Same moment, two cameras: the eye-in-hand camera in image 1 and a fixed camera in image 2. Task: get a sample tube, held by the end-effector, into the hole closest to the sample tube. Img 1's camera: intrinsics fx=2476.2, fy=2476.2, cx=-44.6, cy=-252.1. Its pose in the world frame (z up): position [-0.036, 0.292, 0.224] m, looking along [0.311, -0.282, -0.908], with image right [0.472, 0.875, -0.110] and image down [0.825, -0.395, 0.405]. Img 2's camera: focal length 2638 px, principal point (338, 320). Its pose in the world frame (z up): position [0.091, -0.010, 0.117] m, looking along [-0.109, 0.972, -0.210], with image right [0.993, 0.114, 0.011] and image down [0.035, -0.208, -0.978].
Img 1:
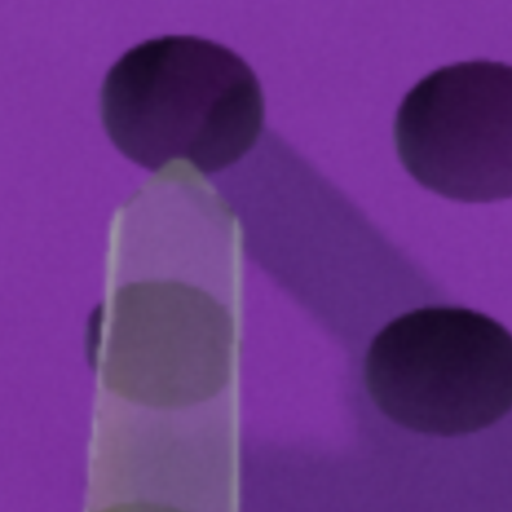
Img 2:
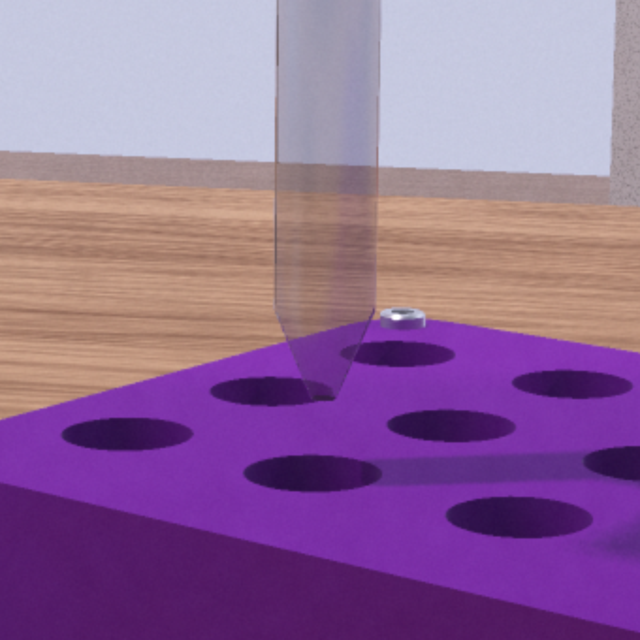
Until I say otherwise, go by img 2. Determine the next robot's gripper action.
It's lined up and straight, so slide it straight in.
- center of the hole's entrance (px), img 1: (181, 107)
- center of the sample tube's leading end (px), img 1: (179, 171)
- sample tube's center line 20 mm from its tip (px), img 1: (171, 326)
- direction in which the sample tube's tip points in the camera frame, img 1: [0.11, -0.41, 0.91]
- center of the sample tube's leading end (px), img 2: (323, 398)
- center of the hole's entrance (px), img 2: (312, 473)
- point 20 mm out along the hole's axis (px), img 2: (314, 273)
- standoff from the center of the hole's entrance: 8 mm
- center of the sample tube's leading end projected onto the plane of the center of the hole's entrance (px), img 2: (322, 474)
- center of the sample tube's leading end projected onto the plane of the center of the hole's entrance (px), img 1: (182, 118)
